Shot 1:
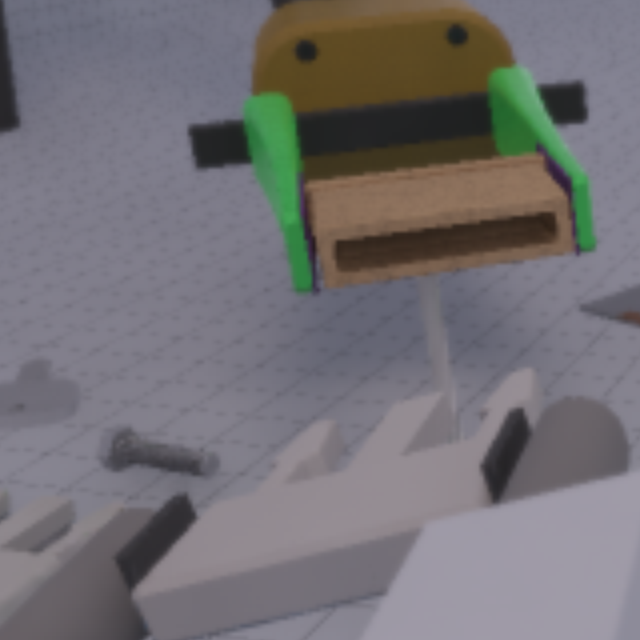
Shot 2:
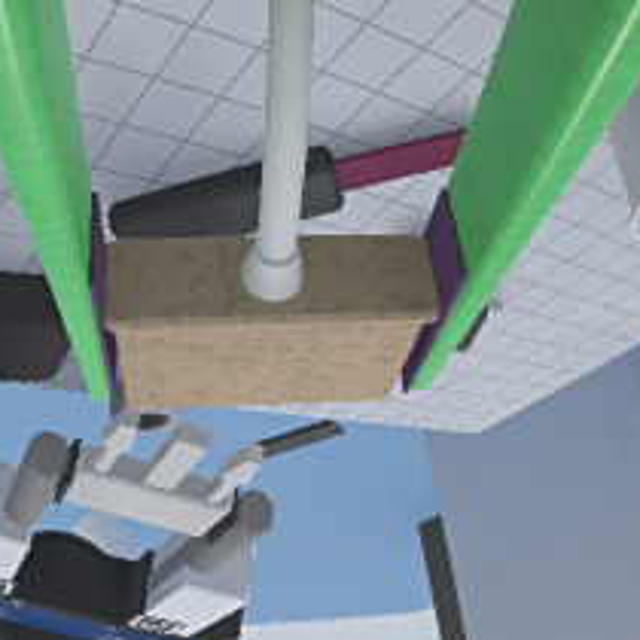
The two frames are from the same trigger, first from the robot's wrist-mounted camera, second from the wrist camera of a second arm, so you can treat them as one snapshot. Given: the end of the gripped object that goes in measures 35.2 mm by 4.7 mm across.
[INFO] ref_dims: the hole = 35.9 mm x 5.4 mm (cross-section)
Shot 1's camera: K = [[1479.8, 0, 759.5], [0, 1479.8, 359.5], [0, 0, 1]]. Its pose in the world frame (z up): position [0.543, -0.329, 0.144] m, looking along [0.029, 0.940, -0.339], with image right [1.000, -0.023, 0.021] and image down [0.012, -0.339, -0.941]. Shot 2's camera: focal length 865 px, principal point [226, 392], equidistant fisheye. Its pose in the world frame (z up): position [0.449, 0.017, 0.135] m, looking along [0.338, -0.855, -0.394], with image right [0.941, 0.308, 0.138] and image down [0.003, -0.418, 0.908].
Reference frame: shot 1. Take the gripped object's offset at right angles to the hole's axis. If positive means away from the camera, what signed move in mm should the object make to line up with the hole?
-8 mm
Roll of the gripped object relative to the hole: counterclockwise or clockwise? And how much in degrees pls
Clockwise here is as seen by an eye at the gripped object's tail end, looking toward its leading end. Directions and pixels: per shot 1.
12 degrees counterclockwise
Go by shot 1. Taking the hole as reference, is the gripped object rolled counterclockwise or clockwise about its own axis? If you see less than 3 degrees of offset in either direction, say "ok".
counterclockwise
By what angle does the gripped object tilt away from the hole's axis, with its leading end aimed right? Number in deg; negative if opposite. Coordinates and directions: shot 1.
19
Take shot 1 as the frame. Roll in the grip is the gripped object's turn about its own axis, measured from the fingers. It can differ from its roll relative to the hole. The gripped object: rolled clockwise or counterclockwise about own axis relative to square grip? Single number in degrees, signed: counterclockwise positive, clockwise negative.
0
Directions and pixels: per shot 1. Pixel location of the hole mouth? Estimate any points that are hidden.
[448, 241]
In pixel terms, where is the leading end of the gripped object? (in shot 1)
[426, 411]
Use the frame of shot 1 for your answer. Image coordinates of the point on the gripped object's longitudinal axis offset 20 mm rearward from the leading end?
[386, 471]
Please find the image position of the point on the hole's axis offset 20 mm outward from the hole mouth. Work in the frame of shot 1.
[462, 273]
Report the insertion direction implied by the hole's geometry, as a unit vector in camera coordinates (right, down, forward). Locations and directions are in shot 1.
[-0.30, -0.31, 0.90]
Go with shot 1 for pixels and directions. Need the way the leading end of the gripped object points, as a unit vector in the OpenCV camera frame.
[0.03, -0.33, 0.94]
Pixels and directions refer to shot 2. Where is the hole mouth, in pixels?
[257, 376]
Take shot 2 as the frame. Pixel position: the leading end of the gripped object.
[194, 435]
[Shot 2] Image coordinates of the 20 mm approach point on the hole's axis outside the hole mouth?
[249, 425]
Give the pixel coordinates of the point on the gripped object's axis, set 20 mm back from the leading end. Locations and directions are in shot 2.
[166, 468]
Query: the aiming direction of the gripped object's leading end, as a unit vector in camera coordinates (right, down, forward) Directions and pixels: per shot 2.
[0.36, -0.43, -0.83]
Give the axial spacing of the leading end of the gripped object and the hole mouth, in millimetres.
49
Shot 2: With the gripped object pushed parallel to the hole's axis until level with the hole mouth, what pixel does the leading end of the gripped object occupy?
[194, 322]
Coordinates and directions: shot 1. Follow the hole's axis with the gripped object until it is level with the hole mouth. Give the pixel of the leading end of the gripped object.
[398, 308]
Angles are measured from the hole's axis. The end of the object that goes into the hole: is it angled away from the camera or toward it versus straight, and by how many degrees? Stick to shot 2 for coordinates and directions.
Away from the camera, 4°
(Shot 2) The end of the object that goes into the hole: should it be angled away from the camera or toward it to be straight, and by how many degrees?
Toward the camera, 4°
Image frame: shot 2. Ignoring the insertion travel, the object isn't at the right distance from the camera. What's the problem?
It's too far from the camera.
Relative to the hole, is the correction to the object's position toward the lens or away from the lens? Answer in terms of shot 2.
Toward the lens
